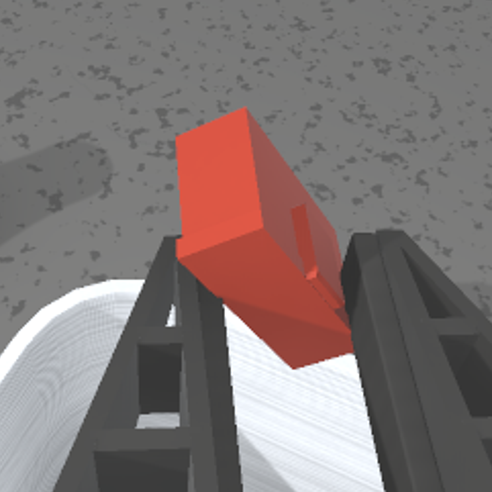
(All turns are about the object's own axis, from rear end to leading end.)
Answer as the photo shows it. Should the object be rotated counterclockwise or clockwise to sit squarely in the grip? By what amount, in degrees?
clockwise, 31°
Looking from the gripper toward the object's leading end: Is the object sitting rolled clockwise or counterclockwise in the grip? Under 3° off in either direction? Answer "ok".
counterclockwise
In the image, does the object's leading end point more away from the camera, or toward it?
away
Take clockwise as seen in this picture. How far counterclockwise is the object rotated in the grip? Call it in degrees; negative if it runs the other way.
31
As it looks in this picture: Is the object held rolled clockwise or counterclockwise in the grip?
counterclockwise
